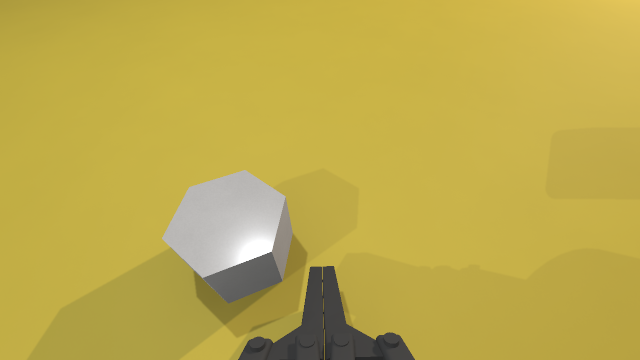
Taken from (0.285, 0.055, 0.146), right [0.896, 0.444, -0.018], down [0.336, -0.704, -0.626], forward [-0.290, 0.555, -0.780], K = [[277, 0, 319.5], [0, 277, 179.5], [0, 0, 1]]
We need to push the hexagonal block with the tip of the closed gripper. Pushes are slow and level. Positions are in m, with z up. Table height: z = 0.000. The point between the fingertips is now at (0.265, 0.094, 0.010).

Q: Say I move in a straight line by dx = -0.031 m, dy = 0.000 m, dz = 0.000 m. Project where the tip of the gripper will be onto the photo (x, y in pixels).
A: (268, 257)

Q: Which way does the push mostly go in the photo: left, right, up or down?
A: left

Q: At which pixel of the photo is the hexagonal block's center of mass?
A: (236, 235)

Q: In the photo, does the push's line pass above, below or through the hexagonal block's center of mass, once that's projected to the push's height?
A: Through it

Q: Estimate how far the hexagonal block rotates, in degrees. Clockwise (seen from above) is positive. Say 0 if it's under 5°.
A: 0

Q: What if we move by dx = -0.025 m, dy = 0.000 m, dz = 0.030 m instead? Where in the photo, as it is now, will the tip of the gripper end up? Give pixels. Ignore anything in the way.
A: (269, 235)

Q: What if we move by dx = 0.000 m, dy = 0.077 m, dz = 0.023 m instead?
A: (381, 148)

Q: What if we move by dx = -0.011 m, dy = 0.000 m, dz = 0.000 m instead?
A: (302, 274)

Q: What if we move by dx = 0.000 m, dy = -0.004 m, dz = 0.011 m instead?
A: (318, 285)

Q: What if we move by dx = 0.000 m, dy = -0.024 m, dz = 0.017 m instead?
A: (294, 327)
